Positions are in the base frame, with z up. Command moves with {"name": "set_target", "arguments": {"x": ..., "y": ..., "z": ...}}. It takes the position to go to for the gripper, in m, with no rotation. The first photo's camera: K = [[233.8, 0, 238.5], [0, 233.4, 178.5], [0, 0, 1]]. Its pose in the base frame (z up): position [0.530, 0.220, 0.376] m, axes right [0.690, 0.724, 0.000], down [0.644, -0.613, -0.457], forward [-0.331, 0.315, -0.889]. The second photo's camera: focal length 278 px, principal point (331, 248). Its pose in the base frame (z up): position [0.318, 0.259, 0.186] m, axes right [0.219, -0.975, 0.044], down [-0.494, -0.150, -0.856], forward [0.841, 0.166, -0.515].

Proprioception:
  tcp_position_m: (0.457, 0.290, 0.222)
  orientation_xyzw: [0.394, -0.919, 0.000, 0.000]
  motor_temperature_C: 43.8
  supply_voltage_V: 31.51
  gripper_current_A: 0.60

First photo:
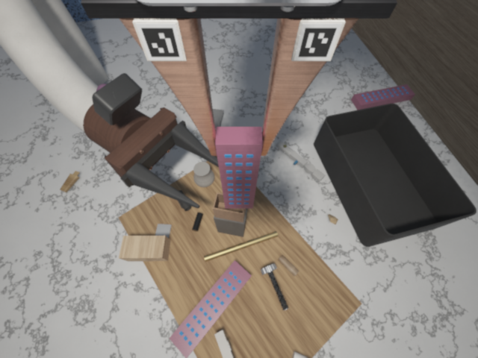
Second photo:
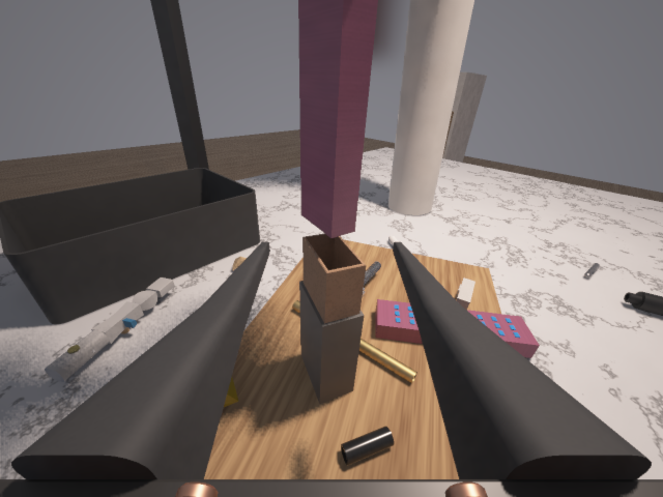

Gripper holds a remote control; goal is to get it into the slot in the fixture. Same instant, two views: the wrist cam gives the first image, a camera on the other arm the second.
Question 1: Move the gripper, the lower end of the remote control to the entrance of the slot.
{"name": "set_target", "arguments": {"x": 0.447, "y": 0.284, "z": 0.211}}
